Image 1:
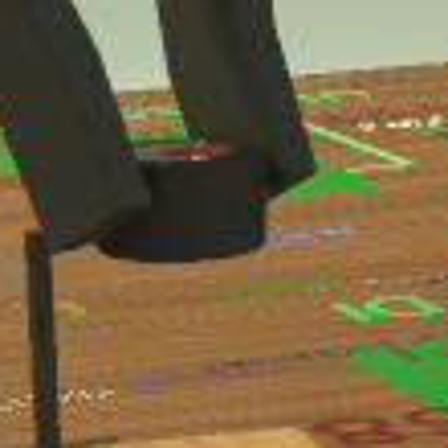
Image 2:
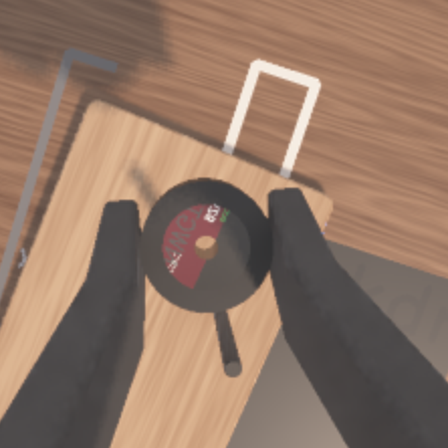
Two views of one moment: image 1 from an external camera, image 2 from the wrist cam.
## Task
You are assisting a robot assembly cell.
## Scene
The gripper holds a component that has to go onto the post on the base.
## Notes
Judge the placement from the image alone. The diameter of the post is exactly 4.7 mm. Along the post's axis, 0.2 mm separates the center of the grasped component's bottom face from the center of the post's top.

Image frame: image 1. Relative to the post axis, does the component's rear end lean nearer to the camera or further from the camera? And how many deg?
0°

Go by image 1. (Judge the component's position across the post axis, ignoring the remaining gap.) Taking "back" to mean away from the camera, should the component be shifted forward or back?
back

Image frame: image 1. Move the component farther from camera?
Yes

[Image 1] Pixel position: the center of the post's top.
x=36, y=229

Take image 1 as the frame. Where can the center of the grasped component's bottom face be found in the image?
x=180, y=247

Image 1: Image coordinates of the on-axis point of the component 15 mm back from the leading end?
x=177, y=157

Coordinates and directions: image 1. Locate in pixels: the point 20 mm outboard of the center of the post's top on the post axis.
x=31, y=114

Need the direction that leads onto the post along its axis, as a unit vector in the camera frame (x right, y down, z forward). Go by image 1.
[0.04, 0.94, 0.33]

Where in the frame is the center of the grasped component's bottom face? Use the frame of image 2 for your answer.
x=204, y=238

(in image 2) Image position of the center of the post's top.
x=233, y=369

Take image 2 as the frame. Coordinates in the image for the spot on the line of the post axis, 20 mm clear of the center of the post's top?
x=239, y=398

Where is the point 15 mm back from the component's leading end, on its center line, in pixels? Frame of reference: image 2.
x=206, y=247

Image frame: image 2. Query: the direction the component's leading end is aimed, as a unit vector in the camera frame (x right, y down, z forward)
[0.03, -0.12, 0.99]

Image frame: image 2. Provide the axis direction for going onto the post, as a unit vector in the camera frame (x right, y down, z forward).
[0.03, -0.12, 0.99]

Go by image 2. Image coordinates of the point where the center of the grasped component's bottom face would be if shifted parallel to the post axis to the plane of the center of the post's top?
x=204, y=238

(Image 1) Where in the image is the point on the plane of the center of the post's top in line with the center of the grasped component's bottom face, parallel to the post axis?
x=181, y=248

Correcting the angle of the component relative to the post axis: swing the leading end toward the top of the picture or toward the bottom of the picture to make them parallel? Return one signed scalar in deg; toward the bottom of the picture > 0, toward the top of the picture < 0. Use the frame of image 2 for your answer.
0
